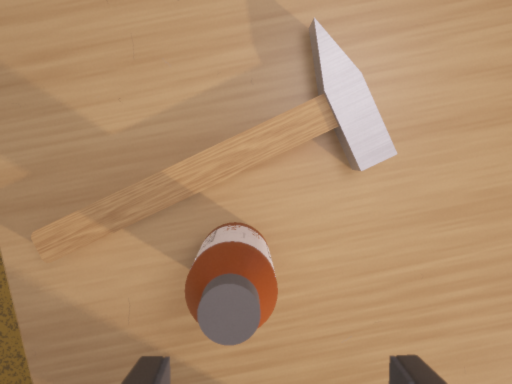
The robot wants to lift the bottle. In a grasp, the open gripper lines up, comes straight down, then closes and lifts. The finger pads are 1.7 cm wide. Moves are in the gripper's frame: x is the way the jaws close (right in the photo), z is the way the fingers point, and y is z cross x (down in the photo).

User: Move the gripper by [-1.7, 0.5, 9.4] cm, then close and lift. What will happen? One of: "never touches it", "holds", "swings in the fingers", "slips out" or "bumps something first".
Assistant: holds

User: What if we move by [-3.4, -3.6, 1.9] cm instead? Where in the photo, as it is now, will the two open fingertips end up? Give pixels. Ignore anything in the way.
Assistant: [70, 246] and [267, 246]

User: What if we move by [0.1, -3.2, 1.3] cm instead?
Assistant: [179, 263] and [380, 263]

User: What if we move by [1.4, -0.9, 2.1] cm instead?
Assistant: [223, 326] and [411, 325]

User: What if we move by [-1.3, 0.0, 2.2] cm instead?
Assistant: [140, 351] and [328, 351]

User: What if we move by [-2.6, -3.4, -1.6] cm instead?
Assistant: [50, 282] and [304, 282]
